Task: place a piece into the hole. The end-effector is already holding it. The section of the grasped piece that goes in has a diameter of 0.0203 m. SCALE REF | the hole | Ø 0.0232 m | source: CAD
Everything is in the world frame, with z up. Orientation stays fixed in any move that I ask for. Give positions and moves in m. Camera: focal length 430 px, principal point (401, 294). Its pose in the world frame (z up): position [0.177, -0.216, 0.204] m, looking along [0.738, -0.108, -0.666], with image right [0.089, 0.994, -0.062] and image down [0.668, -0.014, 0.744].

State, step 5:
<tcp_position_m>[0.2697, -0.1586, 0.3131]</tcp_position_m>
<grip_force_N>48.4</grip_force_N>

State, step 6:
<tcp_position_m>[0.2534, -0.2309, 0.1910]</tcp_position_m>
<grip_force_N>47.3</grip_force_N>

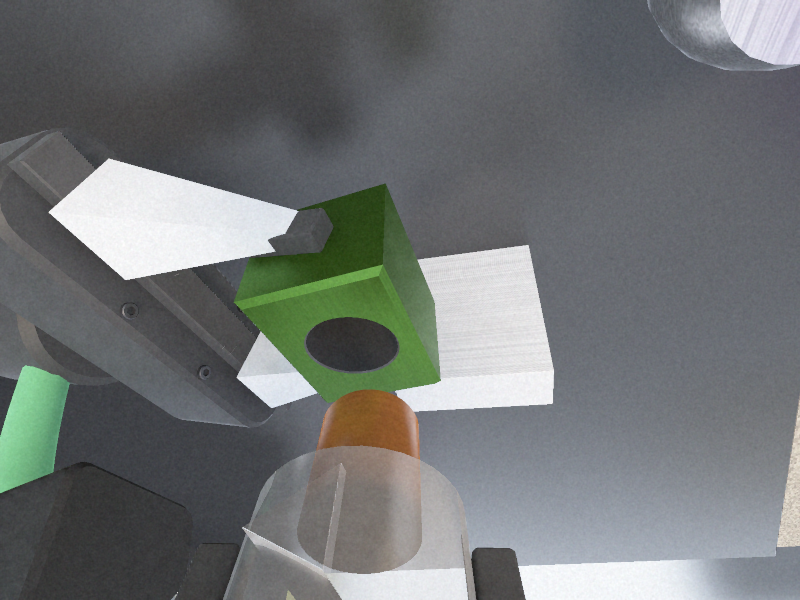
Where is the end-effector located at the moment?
[0.2534, -0.2309, 0.1910]
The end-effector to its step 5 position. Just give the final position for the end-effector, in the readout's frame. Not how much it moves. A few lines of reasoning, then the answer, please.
Now at [0.2534, -0.2309, 0.1910]
Move by [0.0163, 0.0723, 0.1221]
x: 0.2534 + 0.0163 = 0.2697
y: -0.2309 + 0.0723 = -0.1586
z: 0.1910 + 0.1221 = 0.3131
Answer: [0.2697, -0.1586, 0.3131]
